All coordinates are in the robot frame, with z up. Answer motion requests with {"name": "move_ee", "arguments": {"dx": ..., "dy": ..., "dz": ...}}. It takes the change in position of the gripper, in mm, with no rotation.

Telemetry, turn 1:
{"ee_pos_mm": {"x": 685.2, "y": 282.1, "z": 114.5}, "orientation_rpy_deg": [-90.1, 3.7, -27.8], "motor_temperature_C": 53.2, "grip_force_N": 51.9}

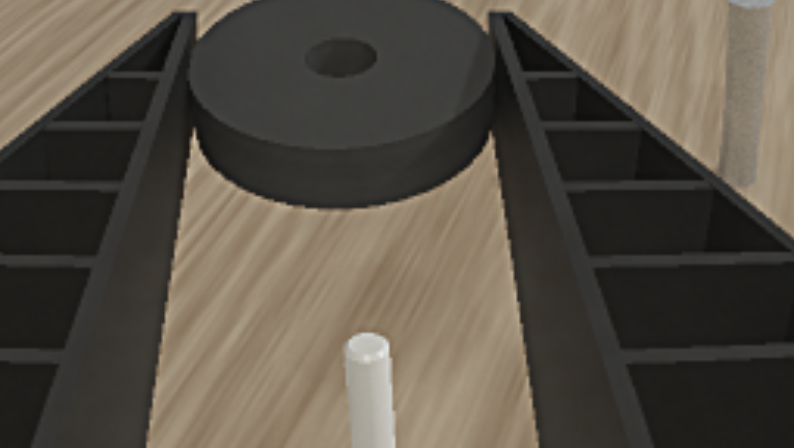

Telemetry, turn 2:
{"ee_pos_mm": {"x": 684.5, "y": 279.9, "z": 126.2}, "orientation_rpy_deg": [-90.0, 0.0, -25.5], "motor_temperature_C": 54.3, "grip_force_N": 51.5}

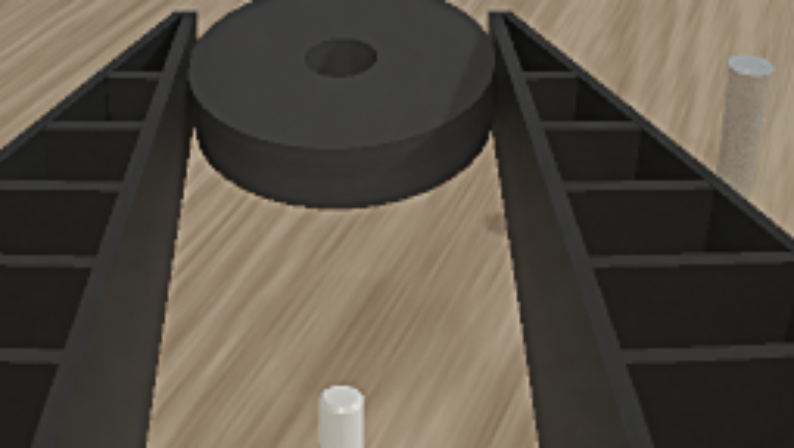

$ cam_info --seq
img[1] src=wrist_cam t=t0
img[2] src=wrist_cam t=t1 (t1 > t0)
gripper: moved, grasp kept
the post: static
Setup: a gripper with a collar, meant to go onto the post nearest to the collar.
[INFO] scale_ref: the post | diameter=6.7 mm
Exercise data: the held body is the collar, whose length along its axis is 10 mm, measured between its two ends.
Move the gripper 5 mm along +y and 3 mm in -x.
{"name": "move_ee", "arguments": {"dx": -3.0, "dy": 5.0, "dz": 0.0}}

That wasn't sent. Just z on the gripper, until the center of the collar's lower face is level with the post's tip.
{"name": "move_ee", "arguments": {"dx": 0.0, "dy": 0.0, "dz": -45.4}}

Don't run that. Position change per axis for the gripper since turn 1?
{"x": -0.7, "y": -2.2, "z": 11.7}

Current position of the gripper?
{"x": 684.5, "y": 279.9, "z": 126.2}

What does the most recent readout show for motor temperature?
54.3 C
